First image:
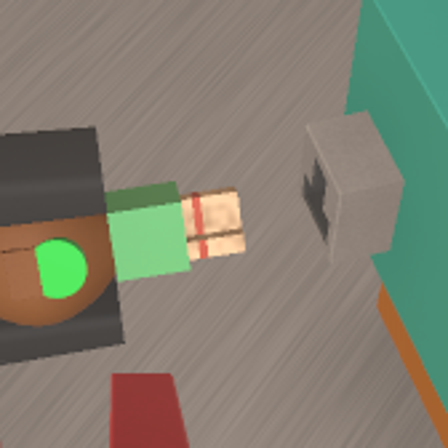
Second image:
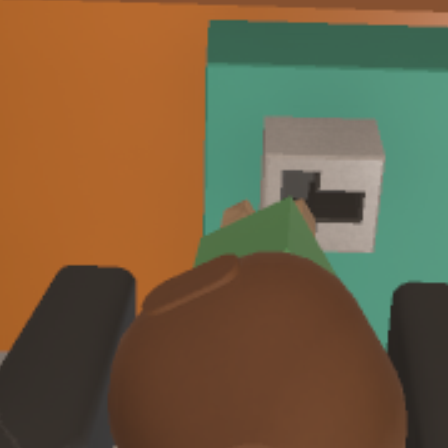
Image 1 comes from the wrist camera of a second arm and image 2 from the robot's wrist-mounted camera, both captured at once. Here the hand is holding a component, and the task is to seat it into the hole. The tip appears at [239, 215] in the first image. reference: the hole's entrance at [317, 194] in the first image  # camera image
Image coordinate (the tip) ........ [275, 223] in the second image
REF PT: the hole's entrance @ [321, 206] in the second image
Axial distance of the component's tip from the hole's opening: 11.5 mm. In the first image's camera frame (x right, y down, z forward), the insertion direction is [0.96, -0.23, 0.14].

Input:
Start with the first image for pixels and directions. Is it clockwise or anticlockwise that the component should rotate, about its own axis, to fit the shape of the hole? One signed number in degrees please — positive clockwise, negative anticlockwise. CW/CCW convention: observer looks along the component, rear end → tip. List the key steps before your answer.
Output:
Across its tip, its midline runs from [236, 190] to [242, 241]
Matched to the hole, that would run from [238, 197] to [240, 233]
So it's rolled about 31° anticlockwise
Answer: +31
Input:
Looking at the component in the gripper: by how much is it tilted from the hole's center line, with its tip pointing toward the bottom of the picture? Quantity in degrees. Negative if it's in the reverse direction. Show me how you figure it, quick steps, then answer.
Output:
Tip at [239, 215]
30 mm back along its center line: [66, 243]
If it were straight, that would be at [69, 253]
The difference has a component of 10.6 px toward the top of the picture
At about 5.95 px/mm, that's 10.6 / 5.95 = 1.8 mm
Its rear end leans asin(1.8 / 30) = 3° that way, so its tip points toward the bottom of the picture
Answer: +3
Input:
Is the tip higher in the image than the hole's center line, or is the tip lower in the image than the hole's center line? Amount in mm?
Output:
lower, 0.6 mm
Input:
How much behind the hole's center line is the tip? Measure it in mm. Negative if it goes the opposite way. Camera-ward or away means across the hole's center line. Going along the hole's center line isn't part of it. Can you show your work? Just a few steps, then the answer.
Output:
The first image: tip at [239, 215], hole at [317, 194]
The second image: tip at [275, 223], hole at [321, 206]
Let g be the gap along the axis, d the offset away from the first image's camera, and s the offset downward in the first image
s ≈ 0.6 mm
In the first image it looks 13.6 mm out along the axis: 0.95 g + 0.3 d = 13.6
In the second image it looks 1.3 mm out along the axis: 0.58 g - 0.63 d + 0.51 s = 1.3
Solving: g = 11.5 mm, d = 9.0 mm
Answer: +9.0
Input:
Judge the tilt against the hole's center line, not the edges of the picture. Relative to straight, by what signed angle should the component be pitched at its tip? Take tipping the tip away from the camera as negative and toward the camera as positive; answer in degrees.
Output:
-10°
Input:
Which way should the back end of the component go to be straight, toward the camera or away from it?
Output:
Toward the camera, by 10°.
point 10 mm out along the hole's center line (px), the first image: [260, 207]
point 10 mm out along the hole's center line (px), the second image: [327, 251]
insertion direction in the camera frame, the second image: [-0.03, -0.46, 0.89]
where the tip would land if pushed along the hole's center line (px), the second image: [272, 173]
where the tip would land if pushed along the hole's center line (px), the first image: [302, 201]
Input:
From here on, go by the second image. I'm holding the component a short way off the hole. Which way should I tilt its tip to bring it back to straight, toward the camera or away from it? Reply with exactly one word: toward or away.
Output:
toward
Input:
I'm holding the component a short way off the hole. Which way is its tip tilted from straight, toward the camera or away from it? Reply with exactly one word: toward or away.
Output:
away
